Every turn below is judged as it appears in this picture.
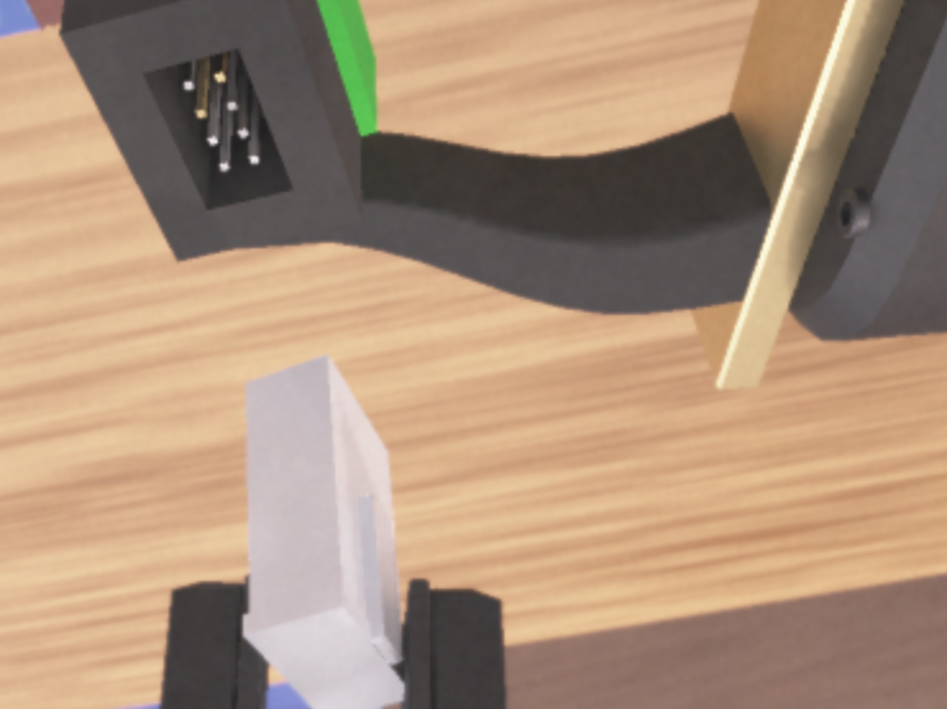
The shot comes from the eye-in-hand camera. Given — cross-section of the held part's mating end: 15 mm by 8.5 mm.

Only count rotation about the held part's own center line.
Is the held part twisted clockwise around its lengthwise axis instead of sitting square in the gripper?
no
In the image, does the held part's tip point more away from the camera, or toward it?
away
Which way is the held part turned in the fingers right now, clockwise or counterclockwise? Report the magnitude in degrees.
counterclockwise, 24°
